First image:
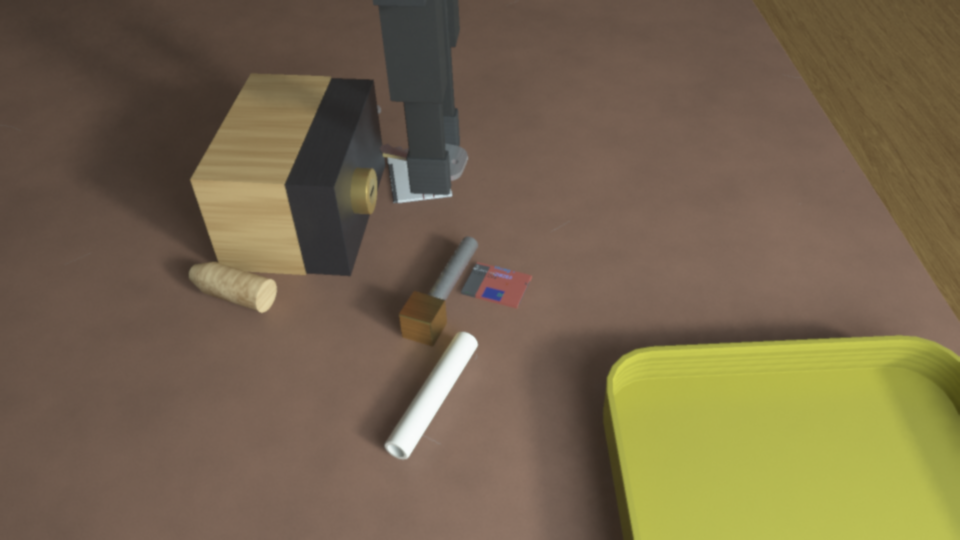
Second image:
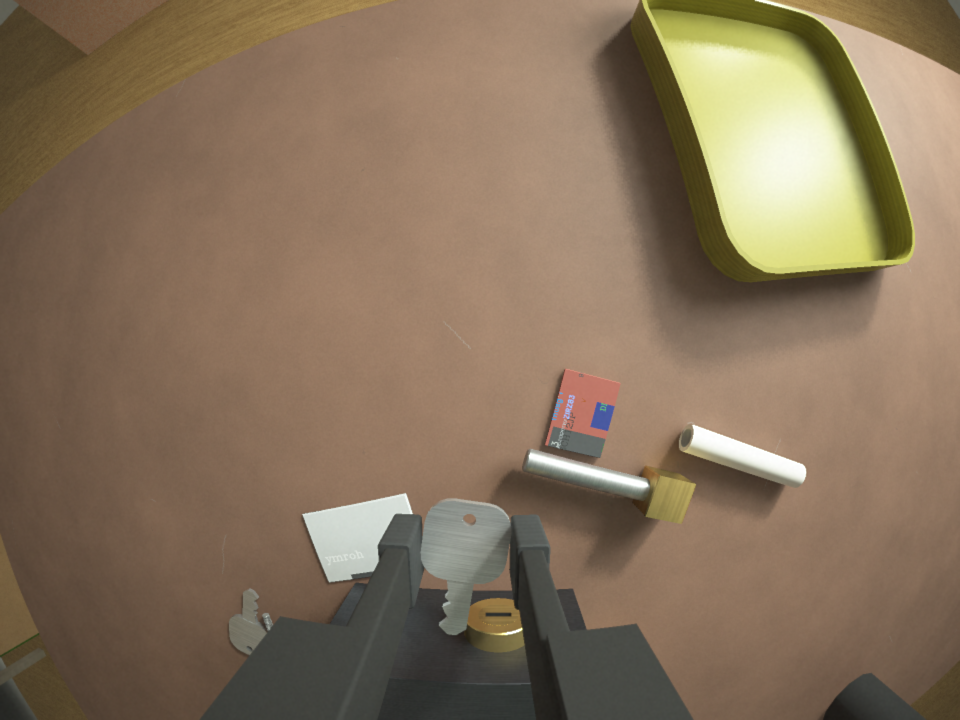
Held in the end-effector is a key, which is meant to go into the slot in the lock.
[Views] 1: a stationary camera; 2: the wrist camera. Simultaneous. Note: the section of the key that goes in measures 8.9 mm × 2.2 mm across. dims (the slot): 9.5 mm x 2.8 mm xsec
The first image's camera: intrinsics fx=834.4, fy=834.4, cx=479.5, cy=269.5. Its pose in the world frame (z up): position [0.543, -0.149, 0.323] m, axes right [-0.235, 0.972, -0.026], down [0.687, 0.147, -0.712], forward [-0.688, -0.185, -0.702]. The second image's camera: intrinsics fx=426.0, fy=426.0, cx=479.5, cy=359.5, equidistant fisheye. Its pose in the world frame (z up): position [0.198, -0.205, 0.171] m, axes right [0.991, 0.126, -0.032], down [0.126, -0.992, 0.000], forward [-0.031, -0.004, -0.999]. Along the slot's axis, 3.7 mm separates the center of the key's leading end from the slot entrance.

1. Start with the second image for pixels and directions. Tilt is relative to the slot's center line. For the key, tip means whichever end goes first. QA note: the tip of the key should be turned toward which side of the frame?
Right
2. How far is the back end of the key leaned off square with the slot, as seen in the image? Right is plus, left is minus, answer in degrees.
8°
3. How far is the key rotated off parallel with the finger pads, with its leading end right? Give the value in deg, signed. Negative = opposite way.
-8
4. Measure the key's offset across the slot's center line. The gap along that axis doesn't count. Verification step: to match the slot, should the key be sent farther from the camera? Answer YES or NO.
YES
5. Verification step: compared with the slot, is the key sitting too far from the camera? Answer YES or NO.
NO
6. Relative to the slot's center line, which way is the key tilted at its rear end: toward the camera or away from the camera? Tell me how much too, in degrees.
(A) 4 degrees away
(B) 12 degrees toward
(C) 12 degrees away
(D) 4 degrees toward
A
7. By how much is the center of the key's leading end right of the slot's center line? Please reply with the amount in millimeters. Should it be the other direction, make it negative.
-16
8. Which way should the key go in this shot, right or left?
It should go right.
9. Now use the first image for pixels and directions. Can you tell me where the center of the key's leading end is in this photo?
(380, 148)
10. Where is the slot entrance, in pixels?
(372, 191)
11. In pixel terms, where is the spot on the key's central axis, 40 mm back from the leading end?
(450, 163)
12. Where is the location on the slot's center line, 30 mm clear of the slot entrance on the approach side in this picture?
(425, 194)
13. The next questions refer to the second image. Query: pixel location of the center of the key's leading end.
(451, 633)
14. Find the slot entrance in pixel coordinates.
(498, 614)
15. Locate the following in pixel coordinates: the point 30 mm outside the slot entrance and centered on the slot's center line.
(499, 544)
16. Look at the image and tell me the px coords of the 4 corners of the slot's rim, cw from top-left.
(485, 612), (511, 612), (511, 616), (485, 616)
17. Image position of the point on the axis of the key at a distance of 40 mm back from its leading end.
(468, 525)
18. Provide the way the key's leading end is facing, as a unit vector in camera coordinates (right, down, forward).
[-0.15, 0.99, -0.07]
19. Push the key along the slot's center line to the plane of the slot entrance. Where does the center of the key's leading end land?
(451, 641)
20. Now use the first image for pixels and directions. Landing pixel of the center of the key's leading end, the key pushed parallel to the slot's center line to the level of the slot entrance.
(374, 148)
